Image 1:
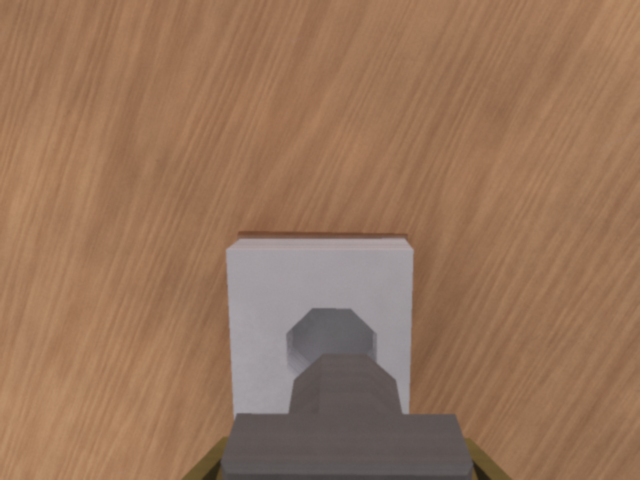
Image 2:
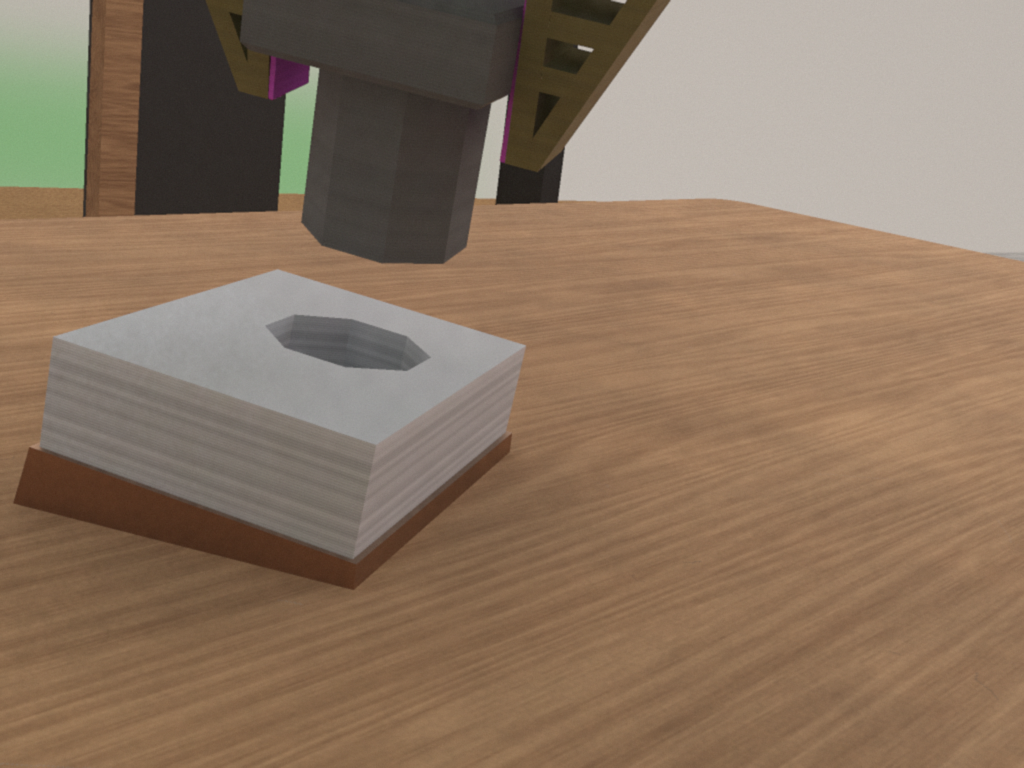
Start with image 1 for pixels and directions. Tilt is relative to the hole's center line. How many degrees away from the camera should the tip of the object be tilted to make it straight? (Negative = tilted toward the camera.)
7.6°
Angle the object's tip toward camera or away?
away
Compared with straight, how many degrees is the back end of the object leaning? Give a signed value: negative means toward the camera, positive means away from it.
+7.6°
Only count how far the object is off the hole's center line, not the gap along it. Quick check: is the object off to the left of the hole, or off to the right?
It's off to the right.
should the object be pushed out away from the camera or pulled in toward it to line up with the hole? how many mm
pulled in toward the camera, 2.7 mm
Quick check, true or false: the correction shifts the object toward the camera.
True
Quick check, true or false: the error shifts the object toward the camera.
False
